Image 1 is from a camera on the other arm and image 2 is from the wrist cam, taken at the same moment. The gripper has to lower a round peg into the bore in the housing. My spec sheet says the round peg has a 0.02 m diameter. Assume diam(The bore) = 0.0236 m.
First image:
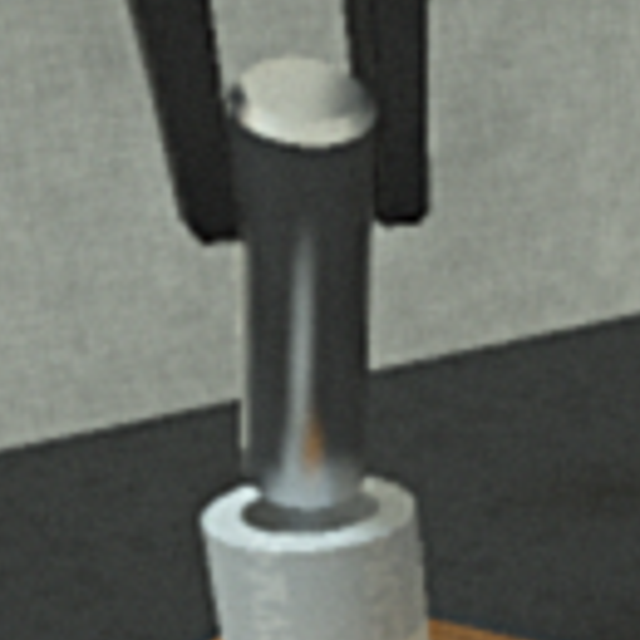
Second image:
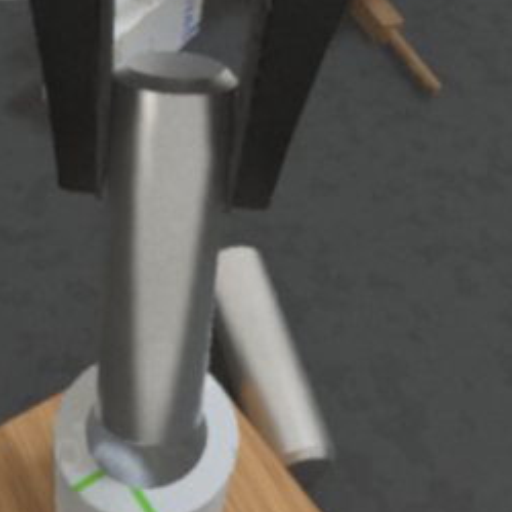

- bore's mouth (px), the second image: (146,429)
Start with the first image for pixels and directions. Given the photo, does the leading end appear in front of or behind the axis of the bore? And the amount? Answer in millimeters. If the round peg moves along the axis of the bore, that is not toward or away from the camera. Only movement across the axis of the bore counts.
behind, 0.4 mm
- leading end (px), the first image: (305,476)
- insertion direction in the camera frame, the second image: [-0.09, 0.70, 0.70]
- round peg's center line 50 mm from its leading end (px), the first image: (303,209)
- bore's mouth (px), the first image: (310,509)
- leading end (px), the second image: (148,417)
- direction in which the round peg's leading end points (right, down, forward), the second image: [-0.08, 0.93, 0.37]
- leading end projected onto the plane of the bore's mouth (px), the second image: (146,431)
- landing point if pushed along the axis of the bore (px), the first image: (309,508)
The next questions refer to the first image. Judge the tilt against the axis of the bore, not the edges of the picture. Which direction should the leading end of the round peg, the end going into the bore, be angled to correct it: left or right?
right
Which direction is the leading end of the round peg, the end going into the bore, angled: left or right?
left
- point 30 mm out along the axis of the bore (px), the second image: (157,342)
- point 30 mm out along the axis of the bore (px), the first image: (286,329)
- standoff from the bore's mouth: 5.6 mm
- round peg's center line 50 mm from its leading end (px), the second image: (167,170)
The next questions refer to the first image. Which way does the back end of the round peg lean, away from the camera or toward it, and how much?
Toward the camera, 22.6 degrees.
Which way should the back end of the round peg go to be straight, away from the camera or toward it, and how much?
Away from the camera, 22.6 degrees.
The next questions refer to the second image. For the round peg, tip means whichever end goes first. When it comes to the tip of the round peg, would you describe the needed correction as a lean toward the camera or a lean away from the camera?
Away
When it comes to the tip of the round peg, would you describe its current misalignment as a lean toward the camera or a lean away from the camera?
Toward
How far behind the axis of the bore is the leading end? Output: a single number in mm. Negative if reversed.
-0.4
